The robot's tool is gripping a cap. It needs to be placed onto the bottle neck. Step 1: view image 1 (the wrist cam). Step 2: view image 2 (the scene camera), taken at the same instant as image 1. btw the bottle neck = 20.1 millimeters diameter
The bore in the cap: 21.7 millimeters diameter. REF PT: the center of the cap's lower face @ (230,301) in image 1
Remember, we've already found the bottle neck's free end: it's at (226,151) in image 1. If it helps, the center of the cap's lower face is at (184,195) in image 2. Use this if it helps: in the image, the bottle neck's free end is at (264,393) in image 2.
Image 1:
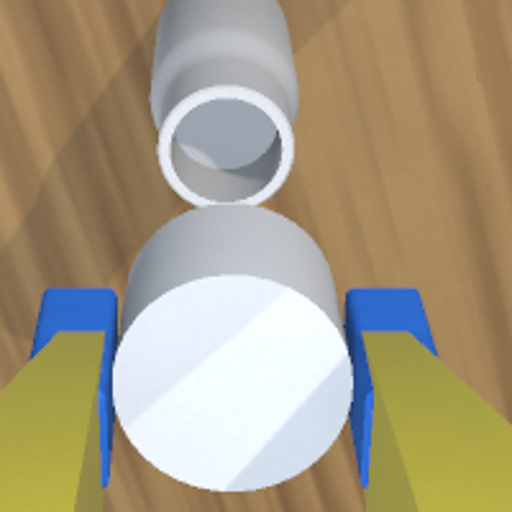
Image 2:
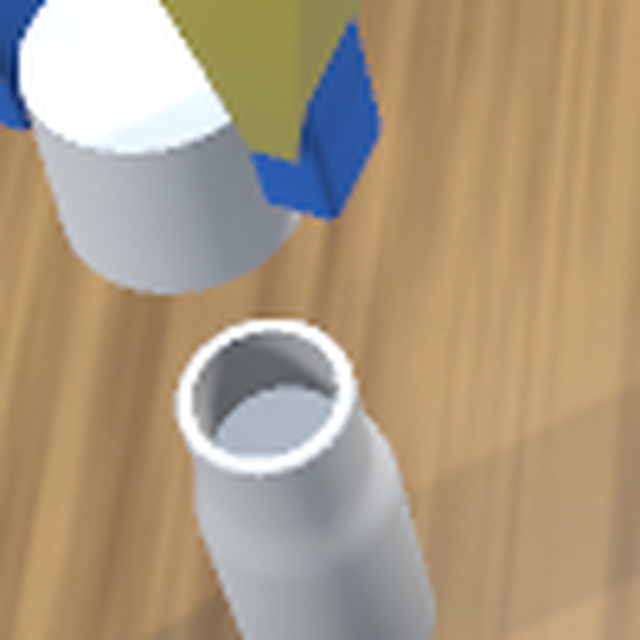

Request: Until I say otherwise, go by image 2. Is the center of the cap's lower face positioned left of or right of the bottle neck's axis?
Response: Left
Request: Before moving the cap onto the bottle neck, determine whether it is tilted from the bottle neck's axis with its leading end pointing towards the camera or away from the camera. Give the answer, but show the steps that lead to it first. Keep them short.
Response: Leading end at (184,195)
20 mm back along its center line: (151,64)
If it were straight, that would be at (145,78)
The difference has a component of 11.5 px away from the camera
At about 8.31 px/mm, that's 11.5 / 8.31 = 1.4 mm
Its rear end leans asin(1.4 / 20) = 4° that way, so its leading end points towards the camera
=> Towards
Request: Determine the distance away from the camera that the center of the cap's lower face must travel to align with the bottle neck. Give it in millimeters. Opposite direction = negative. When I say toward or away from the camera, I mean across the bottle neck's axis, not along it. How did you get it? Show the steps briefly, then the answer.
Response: Image 2: leading end at (184,195), bottle neck at (264,393)
Image 1: leading end at (230,301), bottle neck at (226,151)
Let g be the gap along the axis, d the offset away from image 2's camera, and s the offset to the right in image 2
s ≈ -1.3 mm
In image 2 it looks 21.3 mm out along the axis: 0.53 g + 0.85 d = 21.3
In image 1 it looks 17.8 mm out along the axis: 0.38 g - 0.73 d - 0.57 s = 17.8
Solving: g = 42.3 mm, d = -1.3 mm
=> 1.3
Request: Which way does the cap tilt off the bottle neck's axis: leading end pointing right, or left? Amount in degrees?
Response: 3 degrees left
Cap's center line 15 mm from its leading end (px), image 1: (231,356)
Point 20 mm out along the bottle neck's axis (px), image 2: (232,298)
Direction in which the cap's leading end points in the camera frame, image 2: [0.08, 0.62, 0.78]
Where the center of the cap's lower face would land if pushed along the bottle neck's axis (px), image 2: (257,408)
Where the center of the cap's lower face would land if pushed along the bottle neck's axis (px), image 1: (226,163)
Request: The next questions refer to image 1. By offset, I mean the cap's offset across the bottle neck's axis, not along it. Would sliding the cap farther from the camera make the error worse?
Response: Yes
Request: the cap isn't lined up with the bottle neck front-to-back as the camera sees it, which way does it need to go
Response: forward, toward the camera
